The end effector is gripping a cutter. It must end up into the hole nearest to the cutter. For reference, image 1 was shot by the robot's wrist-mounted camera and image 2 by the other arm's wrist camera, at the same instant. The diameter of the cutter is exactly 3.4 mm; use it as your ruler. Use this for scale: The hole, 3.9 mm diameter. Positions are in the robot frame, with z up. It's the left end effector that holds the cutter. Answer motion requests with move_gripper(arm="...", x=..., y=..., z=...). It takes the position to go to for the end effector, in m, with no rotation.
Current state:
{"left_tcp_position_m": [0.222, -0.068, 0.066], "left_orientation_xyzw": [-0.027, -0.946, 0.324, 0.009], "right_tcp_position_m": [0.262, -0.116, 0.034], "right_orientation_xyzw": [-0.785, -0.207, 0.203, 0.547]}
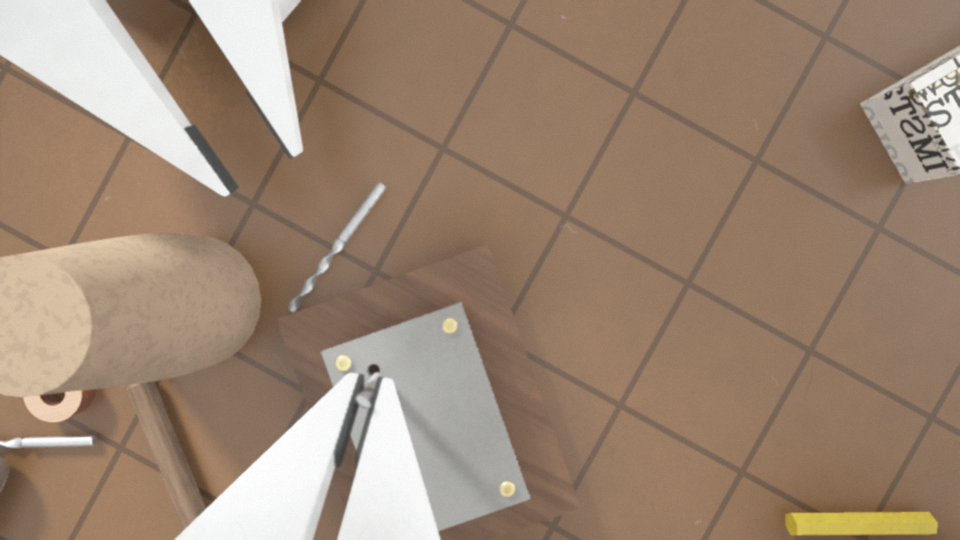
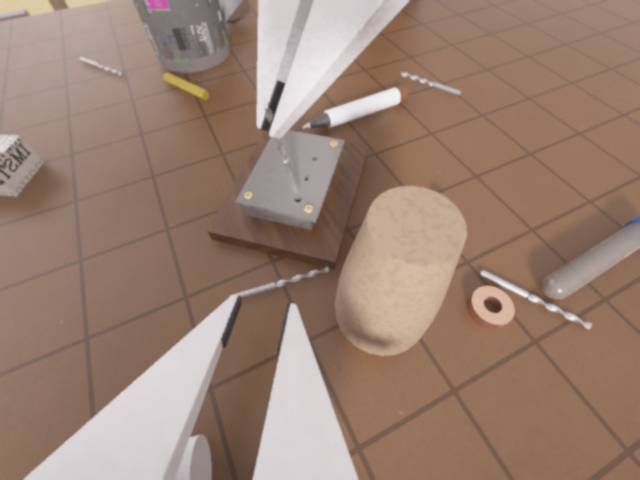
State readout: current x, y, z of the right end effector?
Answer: [0.262, -0.116, 0.034]
